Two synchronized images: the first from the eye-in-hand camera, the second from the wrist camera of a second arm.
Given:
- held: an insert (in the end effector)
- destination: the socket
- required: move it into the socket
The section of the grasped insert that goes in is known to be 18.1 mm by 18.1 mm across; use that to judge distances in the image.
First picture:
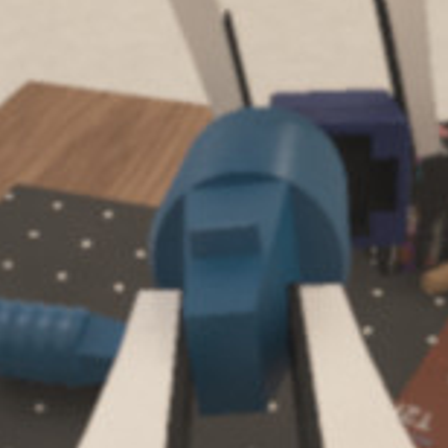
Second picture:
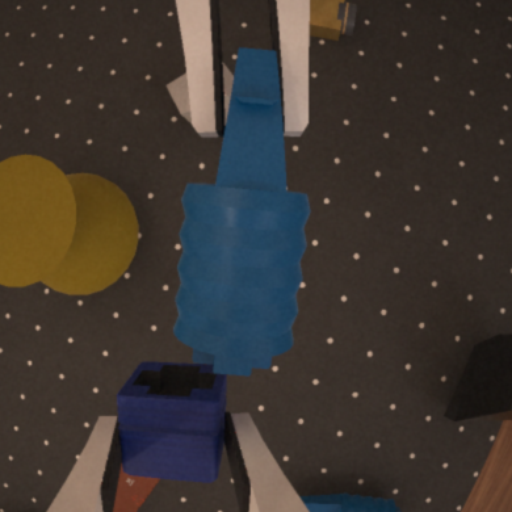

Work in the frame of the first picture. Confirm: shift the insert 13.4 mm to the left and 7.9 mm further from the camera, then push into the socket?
Not yet. That move goes the wrong way. Tilt the insert's tail end 4.8 degrees to the right and 4.1 degrees further from the camera, pivoting on its tip. Roll it 5.6 degrees clockwise, as seen from its tail end. Move the insert 13.4 mm to the right and 7.9 mm further from the camera. Then push it straight in.
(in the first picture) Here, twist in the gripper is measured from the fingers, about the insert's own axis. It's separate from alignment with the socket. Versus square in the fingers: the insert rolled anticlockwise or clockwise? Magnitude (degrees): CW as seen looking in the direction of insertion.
Anticlockwise, 5.4 degrees
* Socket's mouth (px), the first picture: (342, 187)
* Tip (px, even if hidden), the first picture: (264, 178)
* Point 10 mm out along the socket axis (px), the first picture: (349, 207)
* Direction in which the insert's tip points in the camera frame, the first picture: [0.14, -0.17, 0.98]
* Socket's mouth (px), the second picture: (175, 379)
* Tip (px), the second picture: (230, 359)
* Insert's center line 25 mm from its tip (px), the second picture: (241, 255)
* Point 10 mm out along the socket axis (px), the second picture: (174, 342)
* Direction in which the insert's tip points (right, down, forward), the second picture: [-0.05, 0.95, 0.31]
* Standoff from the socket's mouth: 8.0 mm
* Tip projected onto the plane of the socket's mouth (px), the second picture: (230, 389)
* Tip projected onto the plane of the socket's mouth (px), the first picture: (263, 163)
